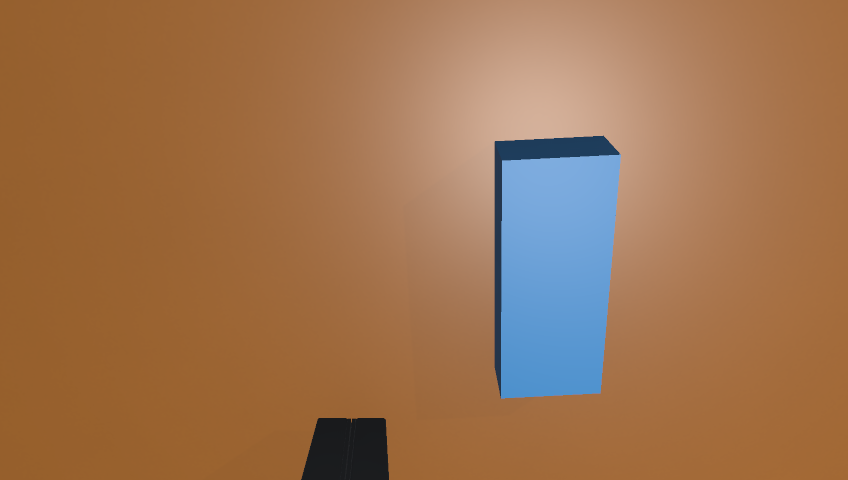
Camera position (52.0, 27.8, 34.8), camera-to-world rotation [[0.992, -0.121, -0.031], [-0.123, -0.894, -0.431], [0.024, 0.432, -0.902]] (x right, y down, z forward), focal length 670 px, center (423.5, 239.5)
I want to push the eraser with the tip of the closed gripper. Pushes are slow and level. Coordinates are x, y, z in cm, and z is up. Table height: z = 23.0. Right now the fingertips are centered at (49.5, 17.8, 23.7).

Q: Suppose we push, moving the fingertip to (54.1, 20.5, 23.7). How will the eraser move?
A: It slides, and turns counterclockwise by about 35° (seen from above).
